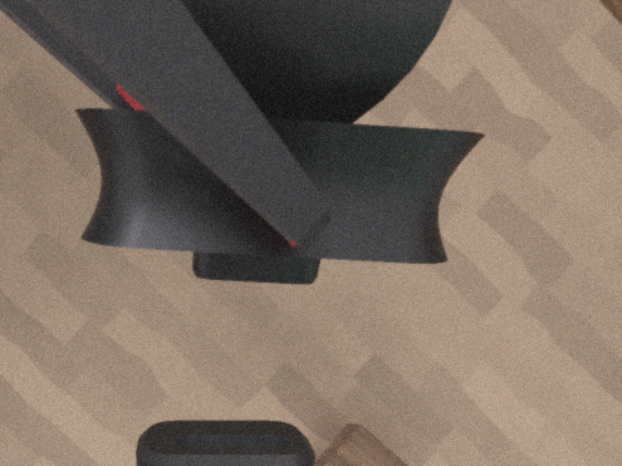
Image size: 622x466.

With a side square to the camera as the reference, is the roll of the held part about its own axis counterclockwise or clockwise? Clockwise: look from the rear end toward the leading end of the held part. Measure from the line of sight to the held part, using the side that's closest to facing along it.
counterclockwise
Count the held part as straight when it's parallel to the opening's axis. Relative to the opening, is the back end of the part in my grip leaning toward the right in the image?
Yes
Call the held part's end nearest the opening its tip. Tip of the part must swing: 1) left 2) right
2
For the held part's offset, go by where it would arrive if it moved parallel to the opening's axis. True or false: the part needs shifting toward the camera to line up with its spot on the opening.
True
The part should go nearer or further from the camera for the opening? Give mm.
Nearer, 4 mm.
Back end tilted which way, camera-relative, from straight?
Toward the camera.
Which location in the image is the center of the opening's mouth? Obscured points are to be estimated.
(233, 441)
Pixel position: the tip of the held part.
(254, 278)
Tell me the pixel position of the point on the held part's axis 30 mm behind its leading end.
(280, 51)
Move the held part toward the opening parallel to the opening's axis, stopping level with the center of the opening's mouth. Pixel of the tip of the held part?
(245, 434)
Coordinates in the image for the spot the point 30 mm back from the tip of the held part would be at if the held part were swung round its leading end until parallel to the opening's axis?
(266, 55)
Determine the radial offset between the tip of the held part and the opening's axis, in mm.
4 mm
